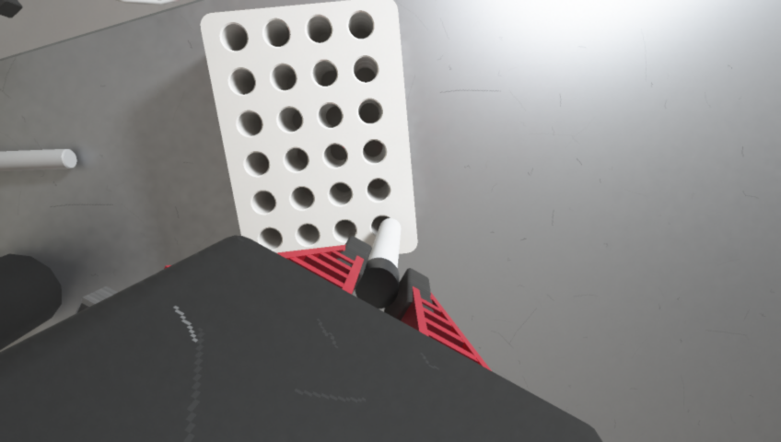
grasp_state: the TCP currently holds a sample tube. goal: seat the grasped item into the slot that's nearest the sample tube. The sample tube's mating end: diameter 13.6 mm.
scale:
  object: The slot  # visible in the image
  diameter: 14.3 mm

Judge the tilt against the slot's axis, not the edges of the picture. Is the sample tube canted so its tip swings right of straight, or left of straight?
Right

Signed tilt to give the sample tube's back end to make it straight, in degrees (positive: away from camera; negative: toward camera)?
+4°

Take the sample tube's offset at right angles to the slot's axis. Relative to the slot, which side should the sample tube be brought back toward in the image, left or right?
Left

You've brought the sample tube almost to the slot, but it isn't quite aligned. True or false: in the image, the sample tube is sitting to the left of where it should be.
False

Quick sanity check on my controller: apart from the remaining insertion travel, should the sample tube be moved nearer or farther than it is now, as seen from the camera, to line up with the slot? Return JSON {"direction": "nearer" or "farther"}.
{"direction": "nearer"}

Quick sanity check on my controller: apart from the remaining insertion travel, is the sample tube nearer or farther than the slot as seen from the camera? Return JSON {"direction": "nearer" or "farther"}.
{"direction": "farther"}

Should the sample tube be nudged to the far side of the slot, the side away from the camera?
No
